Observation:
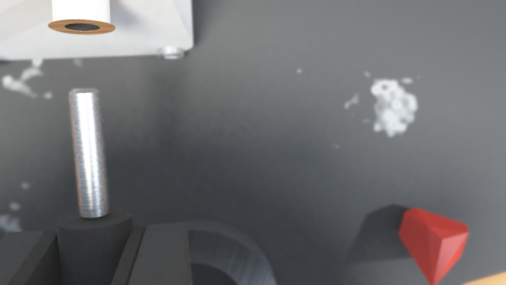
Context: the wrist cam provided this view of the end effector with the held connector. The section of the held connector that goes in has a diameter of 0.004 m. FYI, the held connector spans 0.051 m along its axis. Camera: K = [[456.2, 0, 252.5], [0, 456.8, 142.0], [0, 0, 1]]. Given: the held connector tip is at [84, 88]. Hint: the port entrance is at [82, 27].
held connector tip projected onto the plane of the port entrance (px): [81, 26]
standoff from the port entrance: 8.3 mm
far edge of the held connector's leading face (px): [84, 88]
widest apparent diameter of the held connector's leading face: 22 px
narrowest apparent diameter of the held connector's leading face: 0 px
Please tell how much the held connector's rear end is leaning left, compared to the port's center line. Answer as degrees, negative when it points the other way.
-2
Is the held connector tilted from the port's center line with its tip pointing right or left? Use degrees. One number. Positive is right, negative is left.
-2
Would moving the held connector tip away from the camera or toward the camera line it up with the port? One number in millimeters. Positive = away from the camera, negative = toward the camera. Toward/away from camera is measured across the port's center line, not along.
+0.1
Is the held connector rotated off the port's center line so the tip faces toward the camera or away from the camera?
toward
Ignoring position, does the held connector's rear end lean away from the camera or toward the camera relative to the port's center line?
away
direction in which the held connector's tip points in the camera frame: [-0.03, -0.99, -0.15]
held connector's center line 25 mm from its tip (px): [99, 264]
